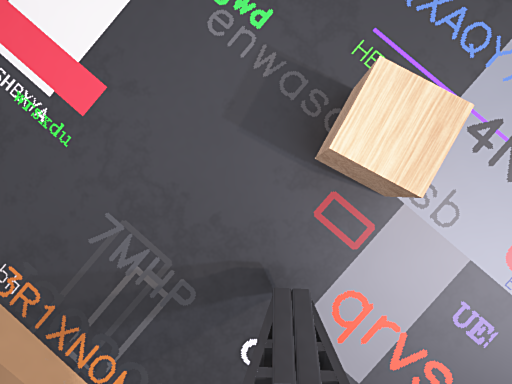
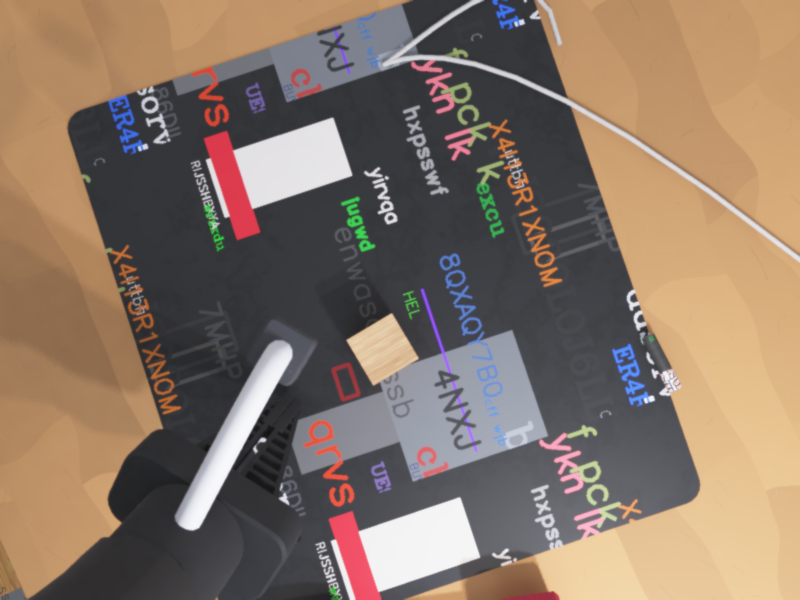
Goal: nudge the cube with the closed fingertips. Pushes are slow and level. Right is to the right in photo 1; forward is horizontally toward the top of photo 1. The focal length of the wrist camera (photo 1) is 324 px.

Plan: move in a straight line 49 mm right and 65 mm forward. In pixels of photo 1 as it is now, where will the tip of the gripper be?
[407, 146]

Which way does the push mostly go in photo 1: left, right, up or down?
up

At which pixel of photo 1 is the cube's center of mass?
[382, 135]

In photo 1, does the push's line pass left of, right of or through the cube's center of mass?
Right of it

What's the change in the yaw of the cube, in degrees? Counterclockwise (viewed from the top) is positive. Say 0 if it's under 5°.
42

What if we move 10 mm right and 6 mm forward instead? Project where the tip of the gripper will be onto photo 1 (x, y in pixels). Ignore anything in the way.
[313, 284]

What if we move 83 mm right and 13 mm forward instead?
[491, 271]

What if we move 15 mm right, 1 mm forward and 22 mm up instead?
[336, 318]

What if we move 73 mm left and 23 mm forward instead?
[121, 243]
